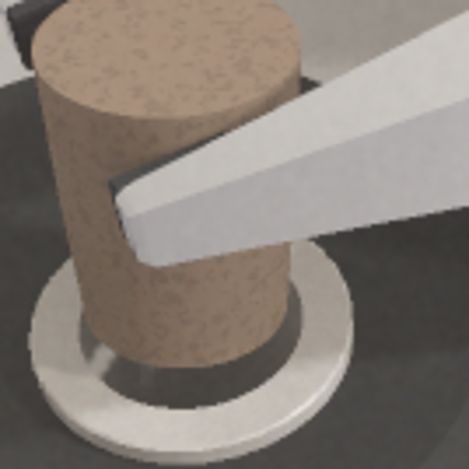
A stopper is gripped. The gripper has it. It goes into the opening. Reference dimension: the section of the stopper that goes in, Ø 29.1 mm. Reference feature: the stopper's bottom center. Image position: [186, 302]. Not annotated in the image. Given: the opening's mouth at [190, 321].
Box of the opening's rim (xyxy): [79, 240, 302, 409]
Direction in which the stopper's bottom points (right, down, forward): [-0.02, 0.68, 0.74]
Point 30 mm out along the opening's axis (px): [160, 150]
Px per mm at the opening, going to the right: 7.5
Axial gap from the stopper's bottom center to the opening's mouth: 3.9 mm

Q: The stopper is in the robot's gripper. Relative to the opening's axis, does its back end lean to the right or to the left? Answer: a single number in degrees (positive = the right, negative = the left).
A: 4.7

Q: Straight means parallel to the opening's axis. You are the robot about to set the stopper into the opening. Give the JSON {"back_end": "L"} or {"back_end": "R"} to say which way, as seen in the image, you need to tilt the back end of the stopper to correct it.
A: {"back_end": "L"}

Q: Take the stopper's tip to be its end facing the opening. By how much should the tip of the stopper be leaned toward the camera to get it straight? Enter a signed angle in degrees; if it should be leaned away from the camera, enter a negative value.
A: -8.3°

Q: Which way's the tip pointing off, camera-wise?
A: Toward the camera.
